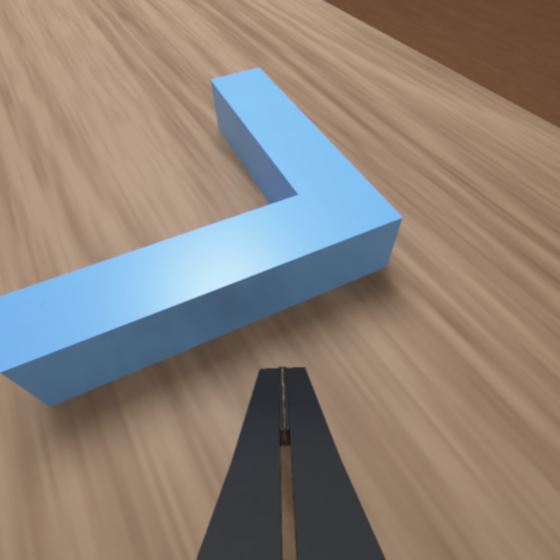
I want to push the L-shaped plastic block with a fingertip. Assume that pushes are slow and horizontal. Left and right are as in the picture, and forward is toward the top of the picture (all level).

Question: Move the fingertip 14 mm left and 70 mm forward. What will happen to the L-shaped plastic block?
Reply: It slides along with almost no turn.

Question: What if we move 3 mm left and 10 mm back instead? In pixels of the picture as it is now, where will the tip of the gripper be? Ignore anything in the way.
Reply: (272, 403)
